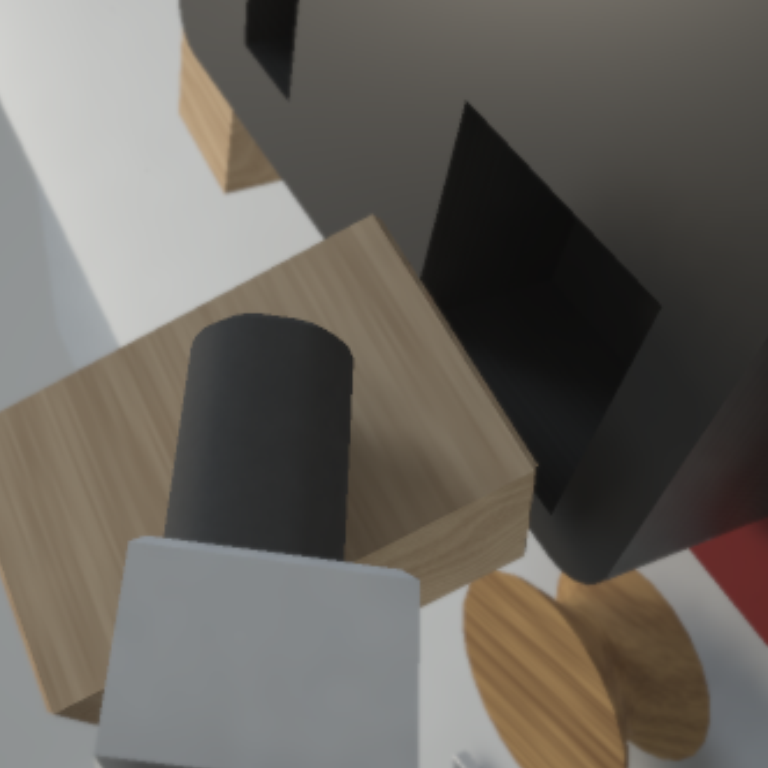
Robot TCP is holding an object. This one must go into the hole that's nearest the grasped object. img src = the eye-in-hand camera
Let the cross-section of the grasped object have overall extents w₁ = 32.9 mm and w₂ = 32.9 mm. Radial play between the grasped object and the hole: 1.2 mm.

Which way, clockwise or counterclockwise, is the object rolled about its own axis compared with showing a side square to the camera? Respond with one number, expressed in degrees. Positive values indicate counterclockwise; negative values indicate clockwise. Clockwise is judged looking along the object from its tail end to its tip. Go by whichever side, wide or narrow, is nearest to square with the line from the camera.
21
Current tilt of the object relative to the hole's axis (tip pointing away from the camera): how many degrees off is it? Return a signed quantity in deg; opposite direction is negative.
-19
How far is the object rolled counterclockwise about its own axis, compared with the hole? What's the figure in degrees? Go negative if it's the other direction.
-9
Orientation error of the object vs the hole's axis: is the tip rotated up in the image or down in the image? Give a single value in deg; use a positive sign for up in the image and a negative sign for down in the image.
10
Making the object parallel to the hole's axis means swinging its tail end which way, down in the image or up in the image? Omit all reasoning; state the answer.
up
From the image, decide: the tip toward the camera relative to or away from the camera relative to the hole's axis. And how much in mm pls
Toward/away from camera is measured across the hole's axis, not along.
toward, 1 mm
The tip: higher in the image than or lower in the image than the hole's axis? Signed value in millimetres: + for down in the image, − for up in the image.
7
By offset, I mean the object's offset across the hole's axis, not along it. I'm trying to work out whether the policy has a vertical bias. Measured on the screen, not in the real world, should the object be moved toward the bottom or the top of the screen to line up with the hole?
Top
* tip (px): (458, 394)
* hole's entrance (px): (510, 315)
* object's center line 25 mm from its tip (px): (264, 494)
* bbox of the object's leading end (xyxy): [381, 219, 536, 547]
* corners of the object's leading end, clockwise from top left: (381, 219), (536, 463), (526, 547), (404, 347)
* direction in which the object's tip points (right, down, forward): [0.89, -0.46, -0.06]
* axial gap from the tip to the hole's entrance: 10 mm
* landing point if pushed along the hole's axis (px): (530, 372)
